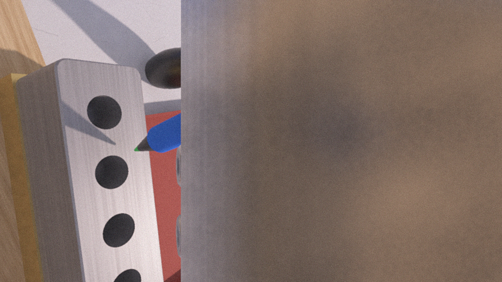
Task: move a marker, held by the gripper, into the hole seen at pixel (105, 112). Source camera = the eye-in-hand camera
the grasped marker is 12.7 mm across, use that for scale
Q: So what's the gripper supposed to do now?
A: Swing the marker's rear end 12° toward the bottom of the picture and 3° further from the camera, pivoting on its leading end. Shift the marker 19.9 mm toward the top of the picture and 9.6 mm nearer to the camera. Then slide it straight in.
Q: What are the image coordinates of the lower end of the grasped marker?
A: (135, 150)
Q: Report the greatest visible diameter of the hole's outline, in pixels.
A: 36
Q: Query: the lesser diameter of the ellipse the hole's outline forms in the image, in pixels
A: 33
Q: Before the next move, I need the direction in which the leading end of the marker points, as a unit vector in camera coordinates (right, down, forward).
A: [-0.75, 0.23, 0.62]
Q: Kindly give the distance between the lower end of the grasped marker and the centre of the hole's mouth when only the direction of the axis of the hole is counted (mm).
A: 5.9
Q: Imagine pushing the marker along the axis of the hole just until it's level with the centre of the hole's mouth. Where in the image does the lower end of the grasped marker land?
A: (128, 150)
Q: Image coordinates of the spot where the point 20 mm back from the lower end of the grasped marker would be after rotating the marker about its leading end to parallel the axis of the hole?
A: (159, 149)
